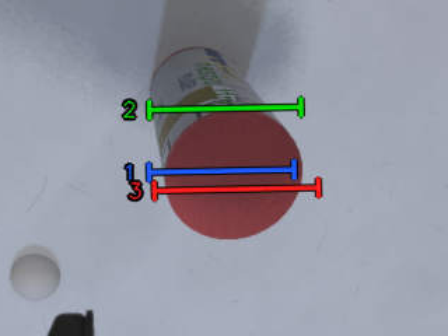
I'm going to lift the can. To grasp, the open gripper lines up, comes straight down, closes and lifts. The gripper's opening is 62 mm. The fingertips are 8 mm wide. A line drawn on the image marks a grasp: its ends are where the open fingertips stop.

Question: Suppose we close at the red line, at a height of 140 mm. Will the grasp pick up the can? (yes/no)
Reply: no
